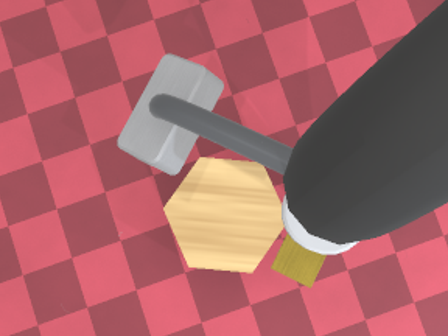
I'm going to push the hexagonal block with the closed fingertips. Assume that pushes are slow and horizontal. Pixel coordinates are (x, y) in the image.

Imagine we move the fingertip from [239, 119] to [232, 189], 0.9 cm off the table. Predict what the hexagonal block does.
It slides along with almost no turn.
